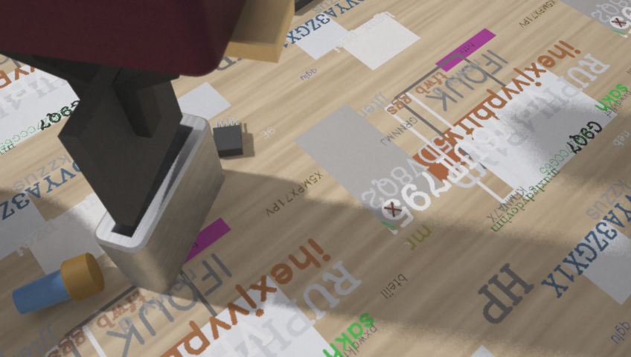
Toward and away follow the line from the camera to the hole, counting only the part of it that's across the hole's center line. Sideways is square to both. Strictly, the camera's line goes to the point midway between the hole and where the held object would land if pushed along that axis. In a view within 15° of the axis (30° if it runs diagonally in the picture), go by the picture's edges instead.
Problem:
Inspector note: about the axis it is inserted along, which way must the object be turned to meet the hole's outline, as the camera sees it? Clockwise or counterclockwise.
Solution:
clockwise
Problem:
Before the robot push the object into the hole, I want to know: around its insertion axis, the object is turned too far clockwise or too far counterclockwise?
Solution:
Too far counterclockwise
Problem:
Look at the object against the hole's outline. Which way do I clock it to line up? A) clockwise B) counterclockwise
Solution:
A
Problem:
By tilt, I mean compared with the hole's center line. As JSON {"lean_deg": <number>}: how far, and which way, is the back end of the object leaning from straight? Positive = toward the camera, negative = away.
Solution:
{"lean_deg": -2}
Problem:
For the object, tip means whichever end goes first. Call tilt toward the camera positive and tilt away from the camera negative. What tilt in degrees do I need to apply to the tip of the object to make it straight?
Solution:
-2°
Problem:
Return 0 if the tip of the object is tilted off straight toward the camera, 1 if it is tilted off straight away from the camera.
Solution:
0
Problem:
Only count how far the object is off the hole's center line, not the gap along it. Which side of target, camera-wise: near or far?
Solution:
Near.
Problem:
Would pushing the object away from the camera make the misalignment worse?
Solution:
No
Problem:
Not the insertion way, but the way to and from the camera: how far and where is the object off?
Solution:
1.5 mm too close to the camera
